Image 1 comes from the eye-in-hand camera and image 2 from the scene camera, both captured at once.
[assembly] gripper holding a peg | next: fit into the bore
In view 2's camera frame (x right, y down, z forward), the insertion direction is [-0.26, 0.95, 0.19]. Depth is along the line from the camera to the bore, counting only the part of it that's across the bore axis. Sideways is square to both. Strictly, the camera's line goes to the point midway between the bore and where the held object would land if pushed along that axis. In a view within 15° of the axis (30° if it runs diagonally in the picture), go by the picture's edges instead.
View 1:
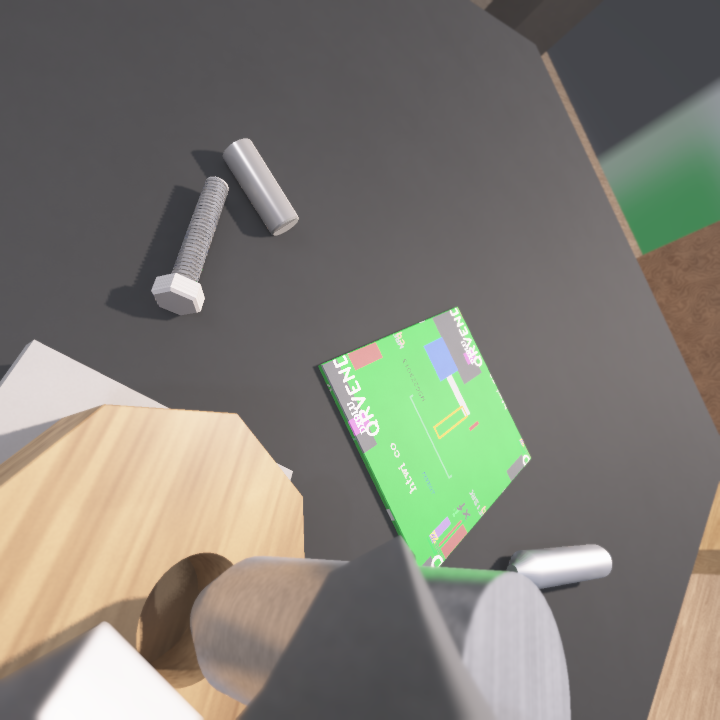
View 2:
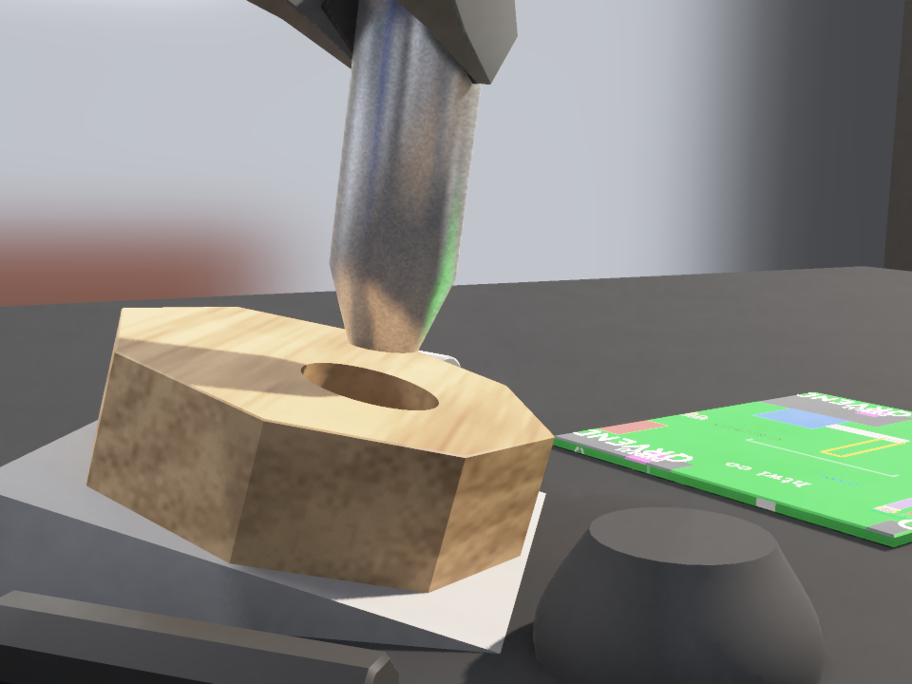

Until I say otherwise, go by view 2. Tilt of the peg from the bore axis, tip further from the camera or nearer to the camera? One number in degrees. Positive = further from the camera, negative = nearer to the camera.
-1

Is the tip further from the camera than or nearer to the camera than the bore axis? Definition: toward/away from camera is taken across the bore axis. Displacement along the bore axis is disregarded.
Further

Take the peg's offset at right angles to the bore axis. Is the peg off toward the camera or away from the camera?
away from the camera

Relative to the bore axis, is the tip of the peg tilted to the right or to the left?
Right

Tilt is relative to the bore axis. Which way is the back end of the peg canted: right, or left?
It's canted left.

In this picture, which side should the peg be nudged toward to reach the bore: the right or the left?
It should be nudged toward the left.
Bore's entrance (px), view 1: [196, 616]
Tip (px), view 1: [219, 612]
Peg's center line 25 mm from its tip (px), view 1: [268, 625]
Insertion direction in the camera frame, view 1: [-0.78, 0.20, 0.60]
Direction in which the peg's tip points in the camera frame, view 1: [-0.69, 0.27, 0.67]
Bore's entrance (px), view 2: [370, 385]
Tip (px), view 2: [383, 345]
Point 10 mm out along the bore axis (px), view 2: [380, 346]
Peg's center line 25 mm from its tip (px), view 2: [395, 243]
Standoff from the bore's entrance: 10.0 mm
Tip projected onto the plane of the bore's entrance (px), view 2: [373, 384]
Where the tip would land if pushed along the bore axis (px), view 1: [200, 607]

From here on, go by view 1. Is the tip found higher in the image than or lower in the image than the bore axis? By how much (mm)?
2.3 mm higher

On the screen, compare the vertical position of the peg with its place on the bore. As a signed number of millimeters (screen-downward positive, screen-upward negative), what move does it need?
+2.3 mm
